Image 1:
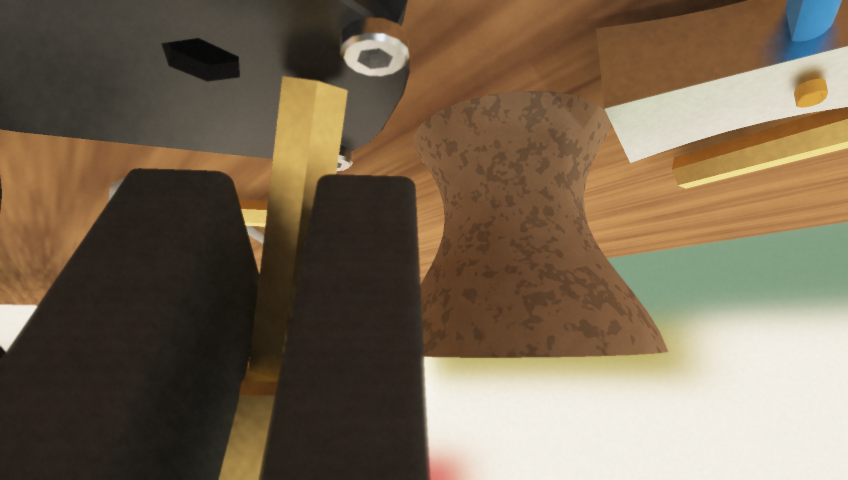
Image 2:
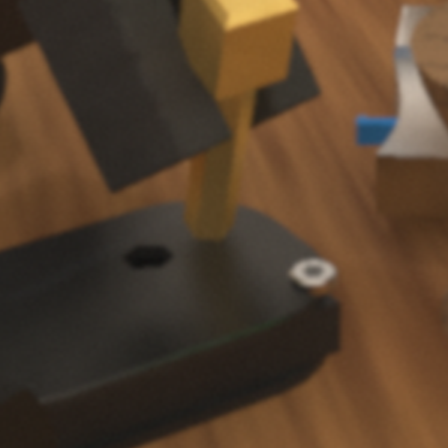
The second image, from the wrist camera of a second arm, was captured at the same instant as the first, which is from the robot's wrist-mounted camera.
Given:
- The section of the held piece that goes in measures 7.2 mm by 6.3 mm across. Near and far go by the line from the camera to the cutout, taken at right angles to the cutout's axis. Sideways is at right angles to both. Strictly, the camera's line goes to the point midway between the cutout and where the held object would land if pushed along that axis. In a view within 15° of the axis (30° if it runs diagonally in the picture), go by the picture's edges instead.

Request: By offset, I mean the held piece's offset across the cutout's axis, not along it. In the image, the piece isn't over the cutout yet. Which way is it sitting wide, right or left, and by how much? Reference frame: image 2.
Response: Right, 9 mm

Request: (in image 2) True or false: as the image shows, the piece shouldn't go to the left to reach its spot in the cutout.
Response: False

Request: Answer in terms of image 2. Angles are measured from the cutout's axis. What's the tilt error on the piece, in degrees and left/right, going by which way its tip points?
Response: 7.1° left

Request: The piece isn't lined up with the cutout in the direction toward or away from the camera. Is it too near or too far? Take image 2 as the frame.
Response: Too far

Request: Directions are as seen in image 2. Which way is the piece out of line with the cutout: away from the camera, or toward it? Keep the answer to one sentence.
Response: It is out of line away from the camera.

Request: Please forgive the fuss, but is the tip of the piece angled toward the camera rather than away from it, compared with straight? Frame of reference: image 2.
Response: No

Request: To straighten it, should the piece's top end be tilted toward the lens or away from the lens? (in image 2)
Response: Away from the lens, 21.9 degrees.

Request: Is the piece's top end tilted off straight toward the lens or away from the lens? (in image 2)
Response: Toward the lens, 21.9 degrees.
